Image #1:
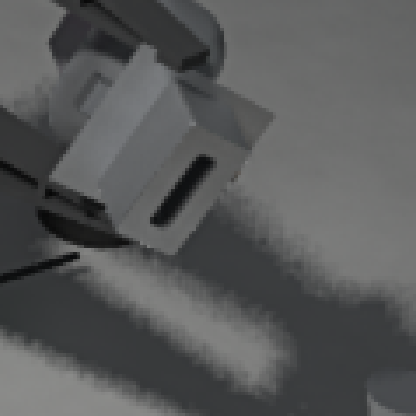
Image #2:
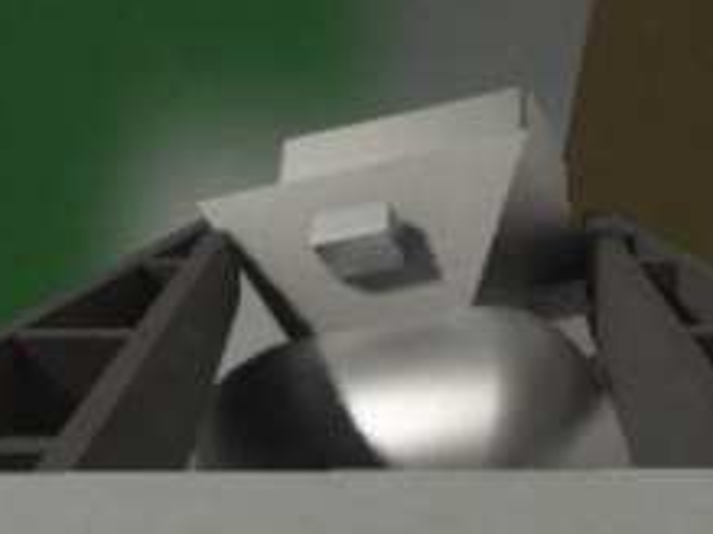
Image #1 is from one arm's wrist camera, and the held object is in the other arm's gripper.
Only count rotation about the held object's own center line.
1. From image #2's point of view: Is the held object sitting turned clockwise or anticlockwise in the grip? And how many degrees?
21° anticlockwise
